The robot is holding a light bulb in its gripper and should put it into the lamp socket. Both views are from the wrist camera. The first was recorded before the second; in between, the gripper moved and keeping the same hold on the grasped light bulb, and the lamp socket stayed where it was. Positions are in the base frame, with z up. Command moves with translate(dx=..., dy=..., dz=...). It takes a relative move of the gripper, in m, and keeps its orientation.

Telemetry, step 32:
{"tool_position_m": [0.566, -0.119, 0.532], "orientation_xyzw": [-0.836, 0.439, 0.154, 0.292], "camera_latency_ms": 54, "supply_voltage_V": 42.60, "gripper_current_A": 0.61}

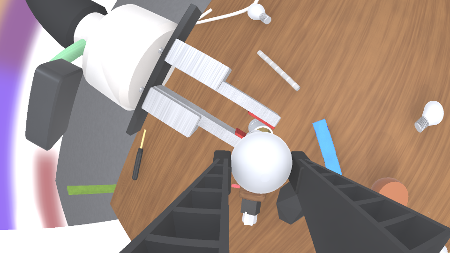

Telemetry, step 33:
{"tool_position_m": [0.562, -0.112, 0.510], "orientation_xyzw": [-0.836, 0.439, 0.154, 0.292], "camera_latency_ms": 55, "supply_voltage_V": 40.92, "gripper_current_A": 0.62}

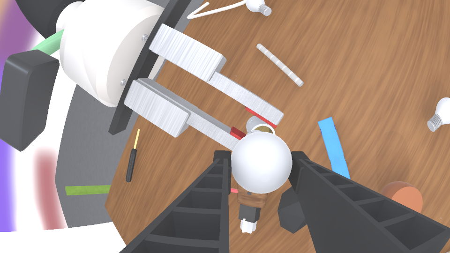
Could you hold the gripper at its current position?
translate(dx=0.000, dy=0.000, dz=0.000)
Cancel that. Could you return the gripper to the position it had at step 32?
translate(dx=0.004, dy=-0.007, dz=0.022)
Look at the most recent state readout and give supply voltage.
40.92 V
